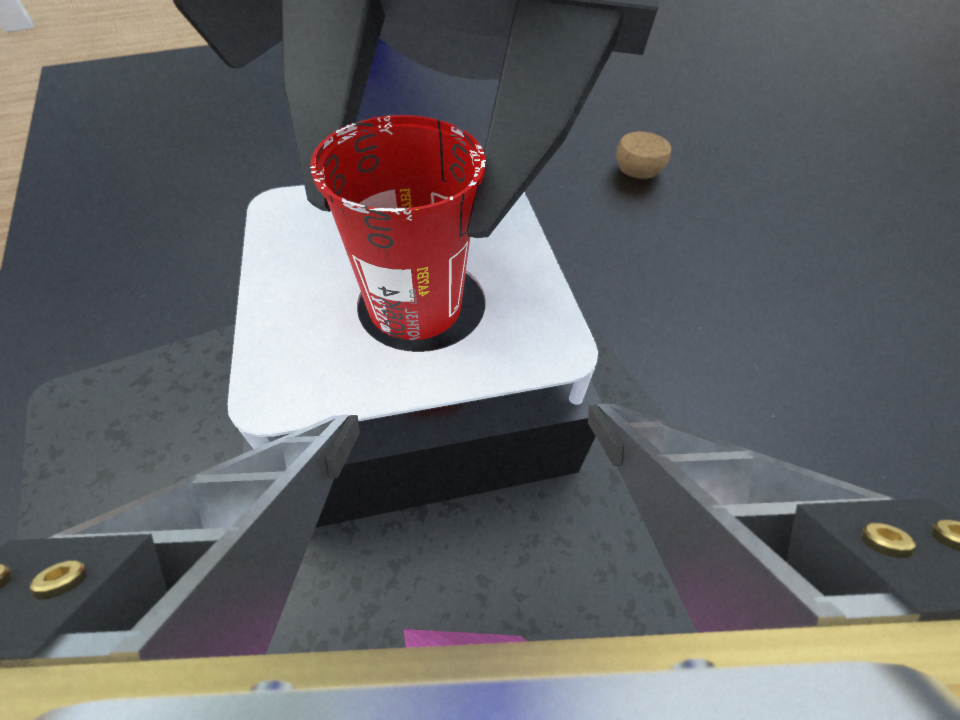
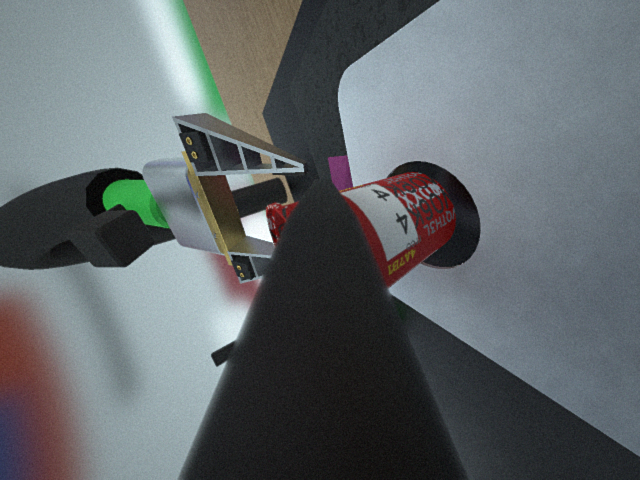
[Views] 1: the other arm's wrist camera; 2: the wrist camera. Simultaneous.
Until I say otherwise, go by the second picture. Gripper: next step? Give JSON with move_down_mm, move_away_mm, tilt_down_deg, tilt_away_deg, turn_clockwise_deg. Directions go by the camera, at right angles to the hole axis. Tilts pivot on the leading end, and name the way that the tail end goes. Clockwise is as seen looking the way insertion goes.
{"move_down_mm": 2.8, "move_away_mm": 0.3, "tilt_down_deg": 0, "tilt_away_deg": 0, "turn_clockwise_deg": 0}
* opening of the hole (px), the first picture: (421, 301)
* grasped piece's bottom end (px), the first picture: (415, 304)
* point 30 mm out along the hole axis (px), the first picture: (414, 234)
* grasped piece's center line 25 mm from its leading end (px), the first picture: (409, 249)
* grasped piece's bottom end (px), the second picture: (416, 211)
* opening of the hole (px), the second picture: (419, 217)
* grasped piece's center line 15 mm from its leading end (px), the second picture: (389, 225)
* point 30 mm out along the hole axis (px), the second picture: (362, 246)
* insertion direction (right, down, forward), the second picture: [0.86, -0.37, 0.36]
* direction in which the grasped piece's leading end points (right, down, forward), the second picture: [0.86, -0.38, 0.35]
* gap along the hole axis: 0.0003 m
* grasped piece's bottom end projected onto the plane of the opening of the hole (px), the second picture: (416, 211)
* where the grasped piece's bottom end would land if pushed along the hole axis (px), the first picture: (415, 304)
